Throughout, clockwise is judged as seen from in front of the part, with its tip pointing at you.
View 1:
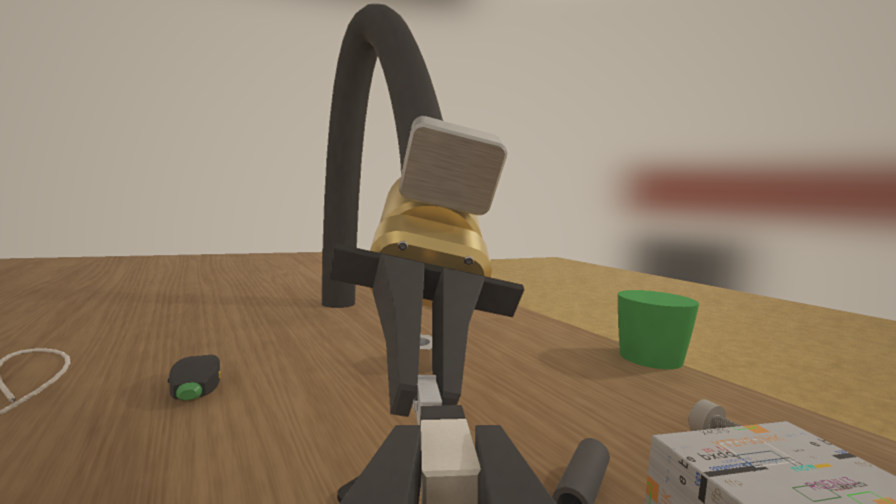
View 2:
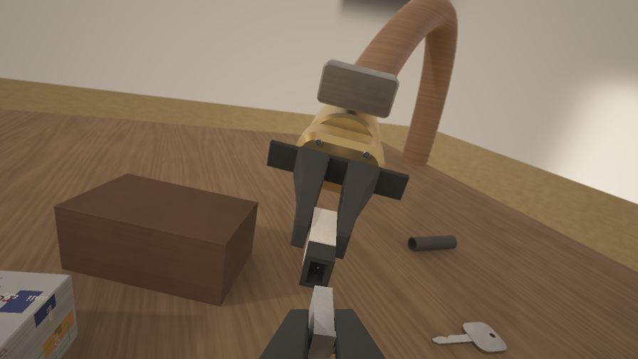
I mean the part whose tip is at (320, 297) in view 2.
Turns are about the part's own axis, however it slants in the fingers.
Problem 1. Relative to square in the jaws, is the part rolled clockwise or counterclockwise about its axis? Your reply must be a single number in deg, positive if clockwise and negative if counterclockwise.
-11.3

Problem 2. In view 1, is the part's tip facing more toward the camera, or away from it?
toward
